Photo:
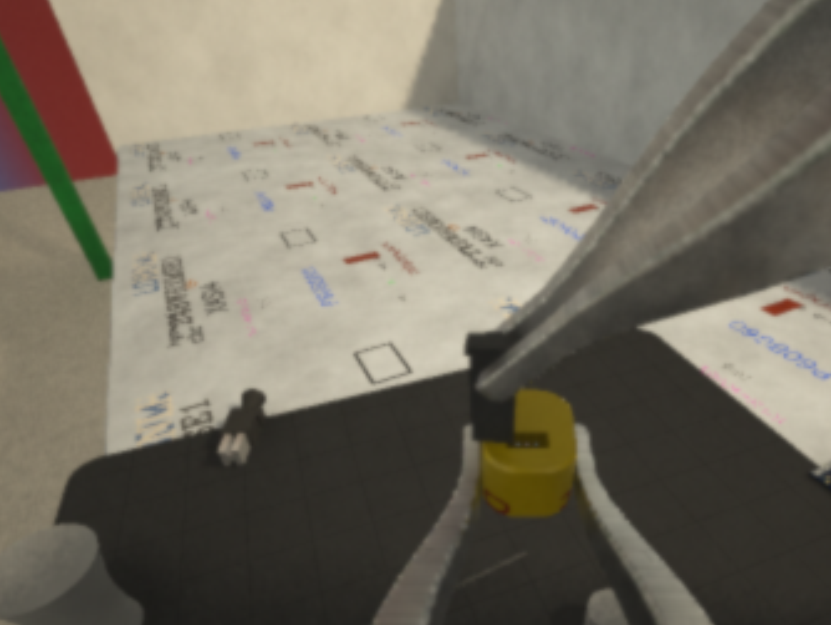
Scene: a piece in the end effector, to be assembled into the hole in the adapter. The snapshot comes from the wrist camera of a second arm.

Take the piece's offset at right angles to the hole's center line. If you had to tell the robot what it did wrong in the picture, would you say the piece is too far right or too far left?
I'd say it's too far left.
